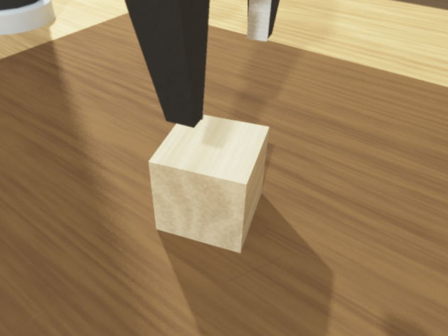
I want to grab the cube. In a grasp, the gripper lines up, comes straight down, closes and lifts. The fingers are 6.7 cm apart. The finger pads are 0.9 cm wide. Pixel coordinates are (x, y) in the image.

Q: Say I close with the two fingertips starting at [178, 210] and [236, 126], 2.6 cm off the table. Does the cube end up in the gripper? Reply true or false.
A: true
